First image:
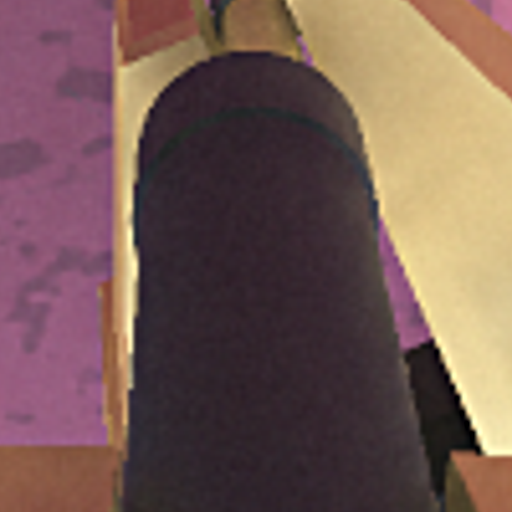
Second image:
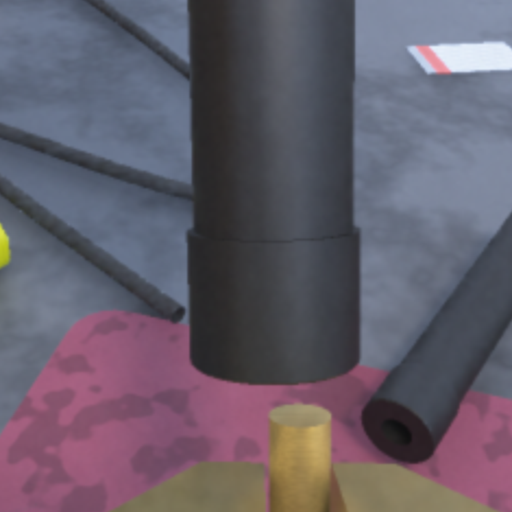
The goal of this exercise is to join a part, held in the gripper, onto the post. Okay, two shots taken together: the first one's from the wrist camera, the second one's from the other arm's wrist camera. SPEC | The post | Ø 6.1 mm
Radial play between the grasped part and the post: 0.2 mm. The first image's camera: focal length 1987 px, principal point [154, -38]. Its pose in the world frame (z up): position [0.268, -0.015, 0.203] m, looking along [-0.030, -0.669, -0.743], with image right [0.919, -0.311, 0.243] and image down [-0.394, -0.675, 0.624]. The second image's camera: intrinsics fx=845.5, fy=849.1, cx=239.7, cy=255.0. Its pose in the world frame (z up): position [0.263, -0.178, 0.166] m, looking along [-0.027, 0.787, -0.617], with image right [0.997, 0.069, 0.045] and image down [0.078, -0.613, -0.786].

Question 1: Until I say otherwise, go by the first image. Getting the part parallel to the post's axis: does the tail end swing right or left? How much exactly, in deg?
Right, 1 degree

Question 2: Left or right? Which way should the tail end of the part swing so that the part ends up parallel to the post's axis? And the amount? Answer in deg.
Right, 1 degree

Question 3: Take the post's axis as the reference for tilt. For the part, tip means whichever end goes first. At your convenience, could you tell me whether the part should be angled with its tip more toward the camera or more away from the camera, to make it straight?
Toward

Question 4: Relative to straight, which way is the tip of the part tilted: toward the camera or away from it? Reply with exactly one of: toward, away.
away

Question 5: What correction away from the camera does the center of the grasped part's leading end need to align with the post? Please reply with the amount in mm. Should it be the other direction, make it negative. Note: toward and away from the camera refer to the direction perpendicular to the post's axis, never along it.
-2

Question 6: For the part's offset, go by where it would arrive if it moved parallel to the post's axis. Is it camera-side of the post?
No.

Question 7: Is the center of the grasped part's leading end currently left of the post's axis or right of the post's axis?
Left

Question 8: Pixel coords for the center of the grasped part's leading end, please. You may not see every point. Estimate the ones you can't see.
[250, 157]

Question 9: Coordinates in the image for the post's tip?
[272, 102]

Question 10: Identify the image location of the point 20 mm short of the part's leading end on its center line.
[259, 271]

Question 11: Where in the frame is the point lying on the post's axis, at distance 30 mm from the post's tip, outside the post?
[304, 279]

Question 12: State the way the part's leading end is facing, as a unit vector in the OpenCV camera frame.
[0.02, -0.25, 0.97]

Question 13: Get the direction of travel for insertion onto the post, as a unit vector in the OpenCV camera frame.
[-0.01, -0.28, 0.96]

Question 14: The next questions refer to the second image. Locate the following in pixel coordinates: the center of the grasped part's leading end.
[274, 360]

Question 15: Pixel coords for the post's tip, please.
[300, 415]

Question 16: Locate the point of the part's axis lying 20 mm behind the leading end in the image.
[272, 147]

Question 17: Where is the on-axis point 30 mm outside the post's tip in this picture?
[303, 101]

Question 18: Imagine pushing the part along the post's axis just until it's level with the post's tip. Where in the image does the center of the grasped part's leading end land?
[274, 419]

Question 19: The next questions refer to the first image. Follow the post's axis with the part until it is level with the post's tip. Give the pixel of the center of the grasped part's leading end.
[246, 127]
